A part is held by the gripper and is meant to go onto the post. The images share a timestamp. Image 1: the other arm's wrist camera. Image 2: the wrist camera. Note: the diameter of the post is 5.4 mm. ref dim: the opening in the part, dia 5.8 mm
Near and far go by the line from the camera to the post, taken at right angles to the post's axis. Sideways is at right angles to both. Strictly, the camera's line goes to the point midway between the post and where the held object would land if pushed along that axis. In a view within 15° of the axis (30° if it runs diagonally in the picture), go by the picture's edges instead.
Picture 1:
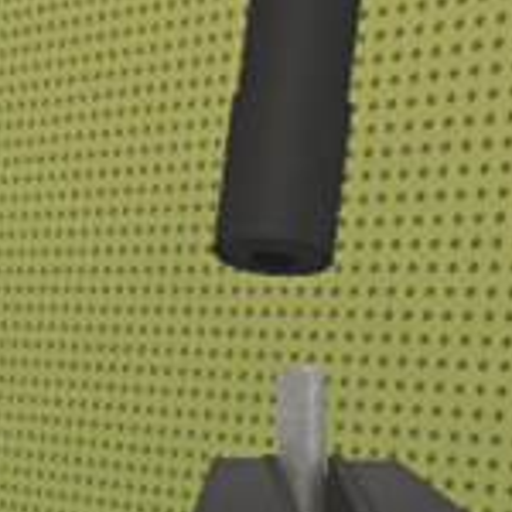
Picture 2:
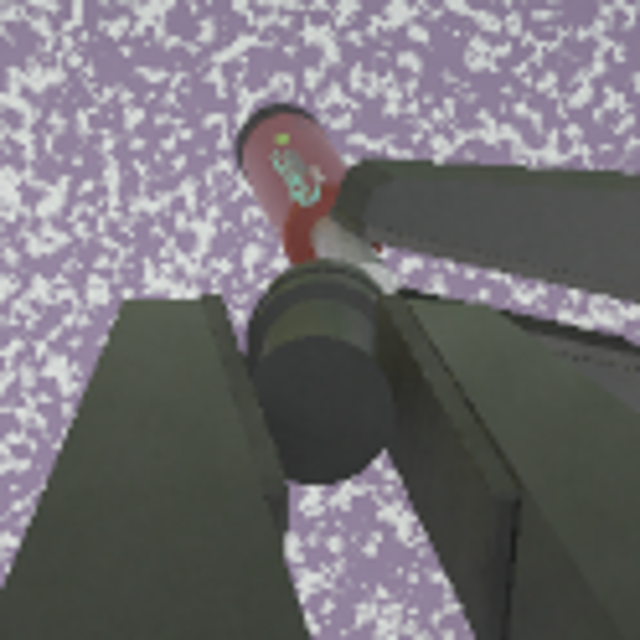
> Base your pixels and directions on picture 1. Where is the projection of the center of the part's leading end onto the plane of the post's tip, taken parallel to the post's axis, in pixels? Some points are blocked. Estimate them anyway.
[272, 368]
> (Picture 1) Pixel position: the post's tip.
[301, 367]
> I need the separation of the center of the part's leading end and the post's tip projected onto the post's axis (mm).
11.9 mm
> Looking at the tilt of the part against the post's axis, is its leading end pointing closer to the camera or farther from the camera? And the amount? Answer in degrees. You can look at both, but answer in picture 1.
Closer, 12°
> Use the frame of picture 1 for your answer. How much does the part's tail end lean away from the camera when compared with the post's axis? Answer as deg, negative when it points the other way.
12
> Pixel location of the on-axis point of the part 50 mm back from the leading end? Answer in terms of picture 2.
[319, 376]
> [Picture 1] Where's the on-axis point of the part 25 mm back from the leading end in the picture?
[299, 40]
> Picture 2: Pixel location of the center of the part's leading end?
[323, 329]
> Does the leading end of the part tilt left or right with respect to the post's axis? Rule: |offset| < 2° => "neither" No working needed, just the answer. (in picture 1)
Left
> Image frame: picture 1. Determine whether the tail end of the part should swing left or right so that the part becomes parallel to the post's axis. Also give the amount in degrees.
Left, 7°
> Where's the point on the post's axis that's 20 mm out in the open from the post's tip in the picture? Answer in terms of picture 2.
[404, 345]
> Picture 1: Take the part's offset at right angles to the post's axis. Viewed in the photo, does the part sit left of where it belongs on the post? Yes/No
Yes
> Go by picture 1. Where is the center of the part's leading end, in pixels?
[272, 259]
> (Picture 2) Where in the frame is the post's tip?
[369, 290]
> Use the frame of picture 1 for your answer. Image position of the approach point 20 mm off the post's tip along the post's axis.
[300, 175]
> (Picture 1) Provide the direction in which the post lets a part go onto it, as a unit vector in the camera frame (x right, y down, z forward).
[0.02, 0.99, 0.12]
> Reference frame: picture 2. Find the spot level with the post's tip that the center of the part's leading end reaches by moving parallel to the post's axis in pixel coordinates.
[307, 297]
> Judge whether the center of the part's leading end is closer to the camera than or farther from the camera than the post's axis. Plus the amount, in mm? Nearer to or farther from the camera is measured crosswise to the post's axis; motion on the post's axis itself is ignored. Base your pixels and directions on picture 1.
Farther, 5.5 mm
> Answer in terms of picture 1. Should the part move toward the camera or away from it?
toward
